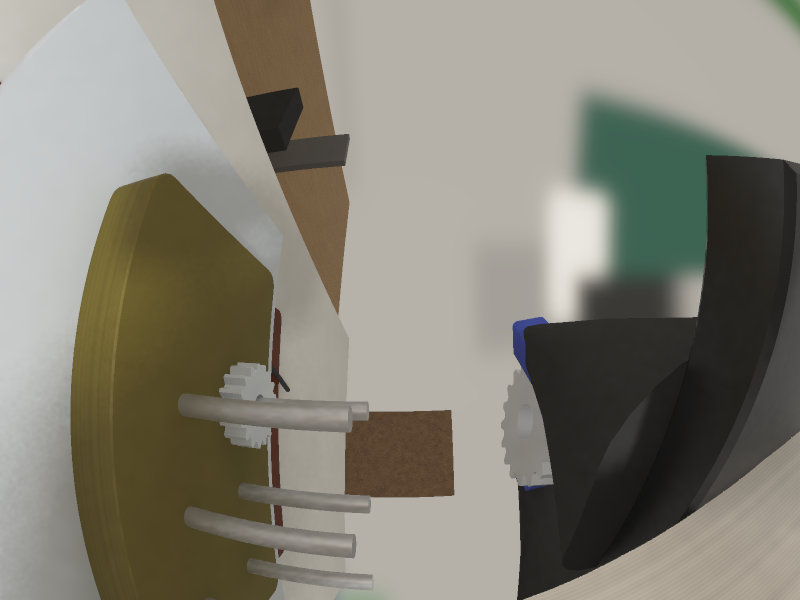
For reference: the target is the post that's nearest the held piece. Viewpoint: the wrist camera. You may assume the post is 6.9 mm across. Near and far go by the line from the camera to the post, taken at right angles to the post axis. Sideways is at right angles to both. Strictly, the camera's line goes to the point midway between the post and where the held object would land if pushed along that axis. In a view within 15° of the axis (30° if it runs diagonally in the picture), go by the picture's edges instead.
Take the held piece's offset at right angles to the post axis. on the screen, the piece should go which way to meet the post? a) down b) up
b
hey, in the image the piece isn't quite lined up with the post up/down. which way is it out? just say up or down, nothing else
down
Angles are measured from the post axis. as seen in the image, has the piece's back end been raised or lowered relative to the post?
it's been lowered.
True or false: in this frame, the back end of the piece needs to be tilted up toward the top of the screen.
True
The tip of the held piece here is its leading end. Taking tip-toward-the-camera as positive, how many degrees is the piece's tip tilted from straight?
5.9 degrees
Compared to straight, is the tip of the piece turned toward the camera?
Yes
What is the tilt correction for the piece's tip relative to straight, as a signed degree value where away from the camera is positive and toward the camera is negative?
+5.9°
